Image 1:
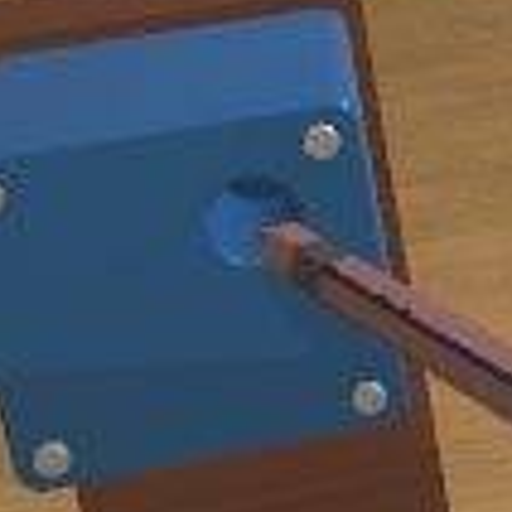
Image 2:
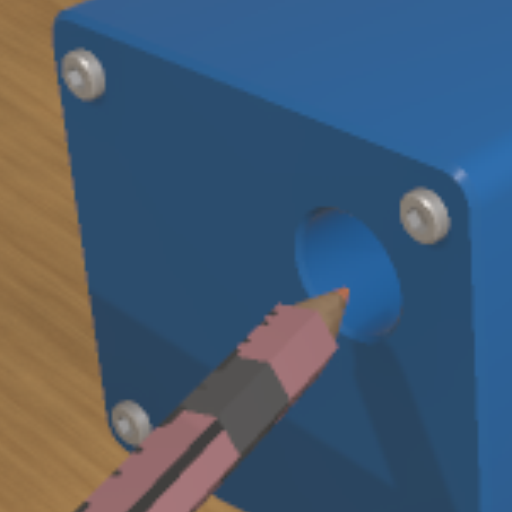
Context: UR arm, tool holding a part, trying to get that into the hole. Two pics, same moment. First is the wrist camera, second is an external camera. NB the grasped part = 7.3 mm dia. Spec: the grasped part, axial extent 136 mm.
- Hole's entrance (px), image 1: [256, 221]
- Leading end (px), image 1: [257, 231]
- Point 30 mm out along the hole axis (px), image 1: [253, 311]
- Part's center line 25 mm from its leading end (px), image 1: [326, 273]
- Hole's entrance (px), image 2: [347, 275]
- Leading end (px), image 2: [345, 290]
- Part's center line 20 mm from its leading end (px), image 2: [254, 387]
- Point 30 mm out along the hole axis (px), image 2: [97, 415]
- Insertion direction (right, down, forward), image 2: [0.62, -0.47, 0.64]
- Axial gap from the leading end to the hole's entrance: 0.3 mm
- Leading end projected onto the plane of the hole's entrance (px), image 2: [348, 289]
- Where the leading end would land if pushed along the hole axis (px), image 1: [257, 231]
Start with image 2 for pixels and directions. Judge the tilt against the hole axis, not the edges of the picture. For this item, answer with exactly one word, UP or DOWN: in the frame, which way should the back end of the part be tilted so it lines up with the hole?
UP
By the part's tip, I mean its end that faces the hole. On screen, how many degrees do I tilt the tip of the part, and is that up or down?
9°, down
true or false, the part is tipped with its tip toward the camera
false
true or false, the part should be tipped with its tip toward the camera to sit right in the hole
true
